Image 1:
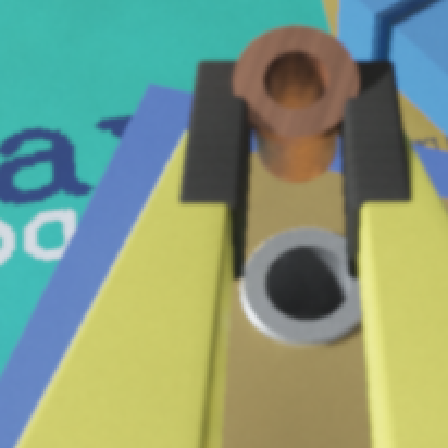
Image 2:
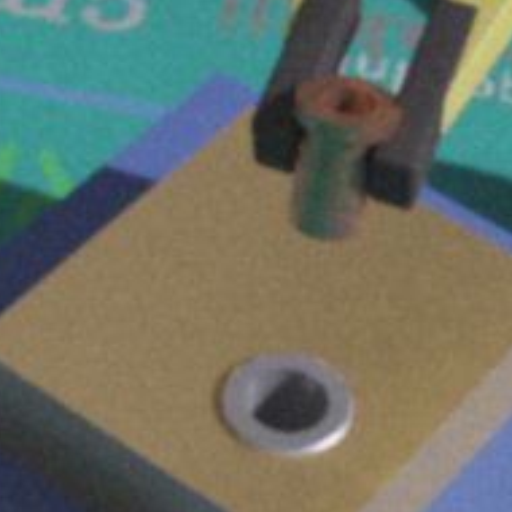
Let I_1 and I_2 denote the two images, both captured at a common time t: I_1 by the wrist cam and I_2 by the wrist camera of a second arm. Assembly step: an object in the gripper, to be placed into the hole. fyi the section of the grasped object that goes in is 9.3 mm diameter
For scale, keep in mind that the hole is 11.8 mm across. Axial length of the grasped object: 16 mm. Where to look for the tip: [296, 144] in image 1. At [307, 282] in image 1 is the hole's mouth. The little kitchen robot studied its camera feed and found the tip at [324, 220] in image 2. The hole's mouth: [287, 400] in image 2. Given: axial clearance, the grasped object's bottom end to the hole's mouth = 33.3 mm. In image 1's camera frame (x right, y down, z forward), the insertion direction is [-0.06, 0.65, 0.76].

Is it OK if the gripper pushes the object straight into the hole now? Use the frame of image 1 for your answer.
Not yet. Tilt the object's top 13.1° away from the camera, pivoting on its tip. Shift the object 1.5 mm right and 1.2 mm away from the camera. Then guide it straight in.
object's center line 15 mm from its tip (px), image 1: [296, 84]
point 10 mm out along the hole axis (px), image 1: [308, 243]
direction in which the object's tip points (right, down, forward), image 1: [-0.06, 0.46, 0.89]
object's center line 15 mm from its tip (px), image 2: [347, 109]
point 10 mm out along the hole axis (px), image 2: [293, 351]
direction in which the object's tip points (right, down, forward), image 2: [-0.13, 0.70, 0.70]
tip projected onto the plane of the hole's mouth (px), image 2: [300, 397]
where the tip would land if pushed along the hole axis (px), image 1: [296, 290]
